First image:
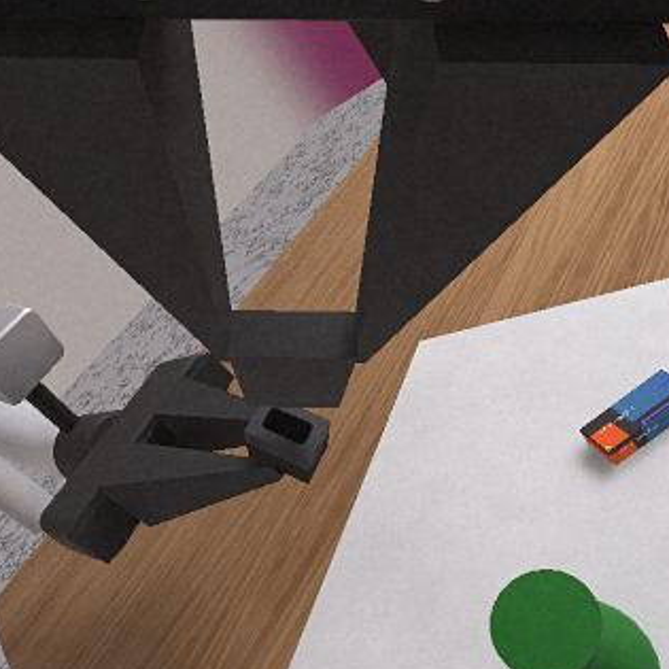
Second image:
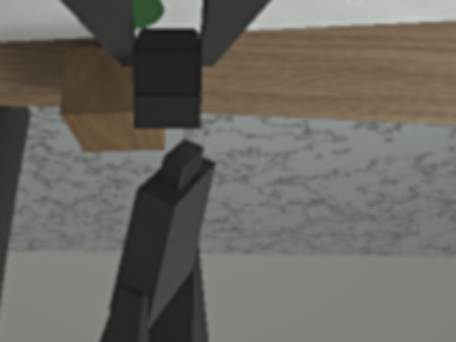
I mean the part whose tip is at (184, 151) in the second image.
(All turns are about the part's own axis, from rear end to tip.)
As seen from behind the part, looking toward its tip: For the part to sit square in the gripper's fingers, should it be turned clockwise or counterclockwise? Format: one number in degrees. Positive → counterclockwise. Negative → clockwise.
0
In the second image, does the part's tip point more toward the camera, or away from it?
toward
